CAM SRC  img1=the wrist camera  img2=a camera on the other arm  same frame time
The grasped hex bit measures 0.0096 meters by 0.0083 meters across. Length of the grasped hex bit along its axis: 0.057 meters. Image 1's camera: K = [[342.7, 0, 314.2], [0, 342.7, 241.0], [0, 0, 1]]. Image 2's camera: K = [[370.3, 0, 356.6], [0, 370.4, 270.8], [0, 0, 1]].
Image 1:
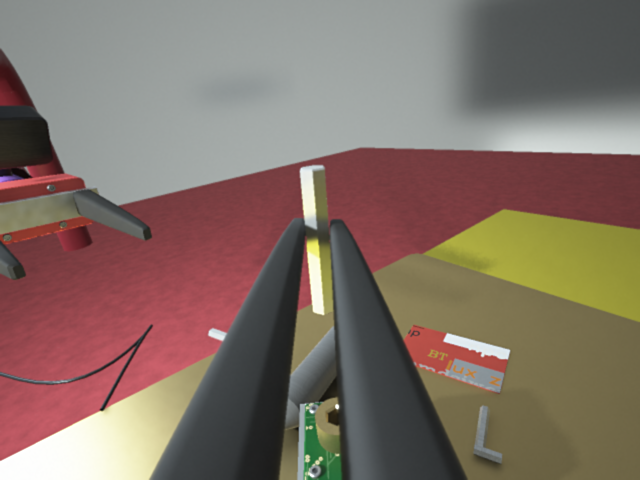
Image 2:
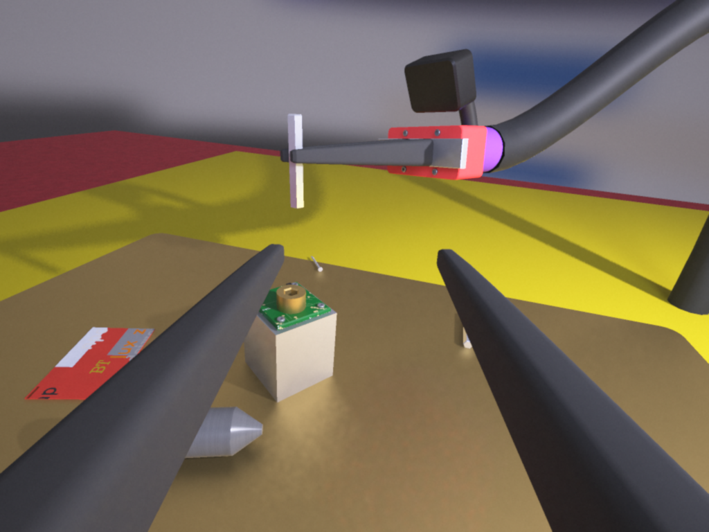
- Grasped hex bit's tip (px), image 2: (297, 206)
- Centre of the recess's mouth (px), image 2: (291, 291)
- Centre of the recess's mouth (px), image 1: (336, 415)
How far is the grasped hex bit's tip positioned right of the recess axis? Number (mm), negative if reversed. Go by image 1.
0.3
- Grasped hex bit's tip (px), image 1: (323, 309)
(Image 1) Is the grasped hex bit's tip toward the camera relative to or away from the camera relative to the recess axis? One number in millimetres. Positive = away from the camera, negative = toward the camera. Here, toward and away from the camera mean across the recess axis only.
-4.6
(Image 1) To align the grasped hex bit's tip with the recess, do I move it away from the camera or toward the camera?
Away
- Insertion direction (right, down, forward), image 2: [-0.08, 0.89, 0.44]
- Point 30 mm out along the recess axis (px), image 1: (330, 366)
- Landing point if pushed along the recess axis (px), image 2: (296, 289)
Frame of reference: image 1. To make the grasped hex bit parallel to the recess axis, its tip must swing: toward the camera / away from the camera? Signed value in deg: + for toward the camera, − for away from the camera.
-1
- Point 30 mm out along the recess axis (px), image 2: (291, 254)
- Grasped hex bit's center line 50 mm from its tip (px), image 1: (314, 186)
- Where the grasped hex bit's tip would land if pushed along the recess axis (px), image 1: (338, 423)
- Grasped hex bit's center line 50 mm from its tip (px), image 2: (295, 126)
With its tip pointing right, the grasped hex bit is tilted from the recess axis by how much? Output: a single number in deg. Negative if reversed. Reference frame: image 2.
2
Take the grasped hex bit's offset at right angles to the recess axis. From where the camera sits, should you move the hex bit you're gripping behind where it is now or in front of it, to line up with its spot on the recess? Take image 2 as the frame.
In front
